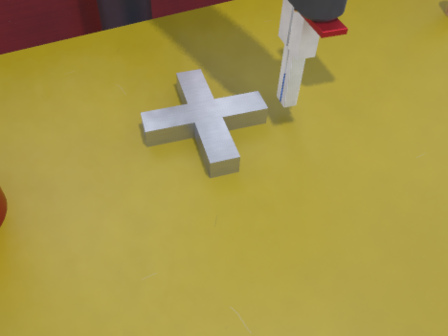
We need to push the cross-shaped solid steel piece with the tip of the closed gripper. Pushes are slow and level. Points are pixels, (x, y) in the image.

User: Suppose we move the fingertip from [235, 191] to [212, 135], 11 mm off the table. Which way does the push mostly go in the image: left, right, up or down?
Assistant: up

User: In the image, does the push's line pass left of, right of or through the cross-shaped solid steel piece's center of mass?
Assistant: Through it

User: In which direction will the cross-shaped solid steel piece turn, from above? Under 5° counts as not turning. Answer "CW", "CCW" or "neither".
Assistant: neither
